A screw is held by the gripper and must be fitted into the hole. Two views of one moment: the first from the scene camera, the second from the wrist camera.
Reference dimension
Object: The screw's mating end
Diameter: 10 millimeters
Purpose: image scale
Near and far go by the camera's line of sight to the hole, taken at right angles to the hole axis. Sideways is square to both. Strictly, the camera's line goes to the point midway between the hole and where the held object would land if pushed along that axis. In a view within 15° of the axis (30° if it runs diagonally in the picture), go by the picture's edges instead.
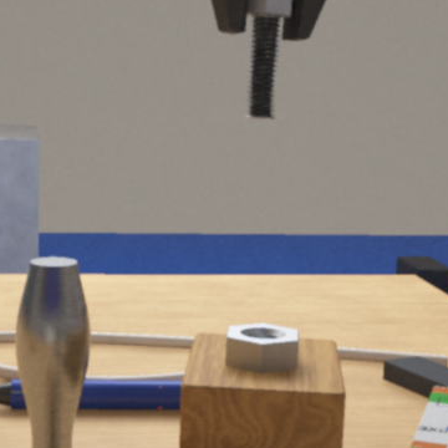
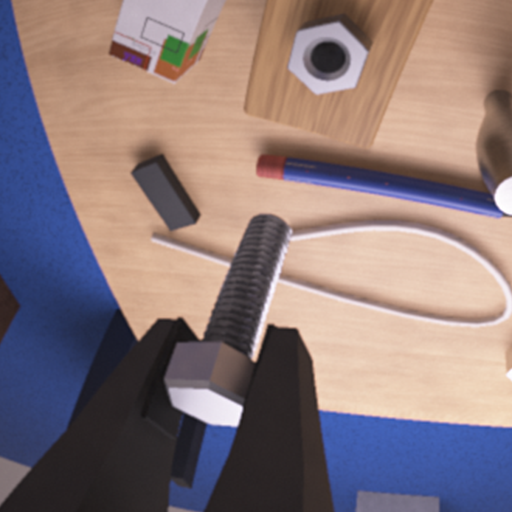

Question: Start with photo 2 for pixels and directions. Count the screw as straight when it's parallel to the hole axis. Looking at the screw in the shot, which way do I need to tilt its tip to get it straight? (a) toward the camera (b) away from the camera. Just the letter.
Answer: b
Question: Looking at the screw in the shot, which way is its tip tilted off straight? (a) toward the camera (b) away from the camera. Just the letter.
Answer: a
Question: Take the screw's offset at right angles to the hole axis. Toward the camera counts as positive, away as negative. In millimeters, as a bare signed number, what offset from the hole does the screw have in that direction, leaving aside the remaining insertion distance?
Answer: -9.5
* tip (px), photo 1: (260, 118)
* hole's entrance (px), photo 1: (262, 333)
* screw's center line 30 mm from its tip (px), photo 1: (265, 25)
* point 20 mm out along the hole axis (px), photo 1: (265, 273)
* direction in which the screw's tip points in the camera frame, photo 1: [-0.05, 0.99, 0.14]
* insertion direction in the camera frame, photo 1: [-0.03, 0.98, 0.19]
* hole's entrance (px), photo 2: (326, 59)
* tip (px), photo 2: (270, 229)
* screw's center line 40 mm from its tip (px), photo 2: (210, 403)
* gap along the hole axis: 69.4 mm
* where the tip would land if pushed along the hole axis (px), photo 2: (330, 90)
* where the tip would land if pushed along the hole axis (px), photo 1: (250, 324)
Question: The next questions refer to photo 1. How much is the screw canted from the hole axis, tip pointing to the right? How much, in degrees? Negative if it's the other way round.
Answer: -1
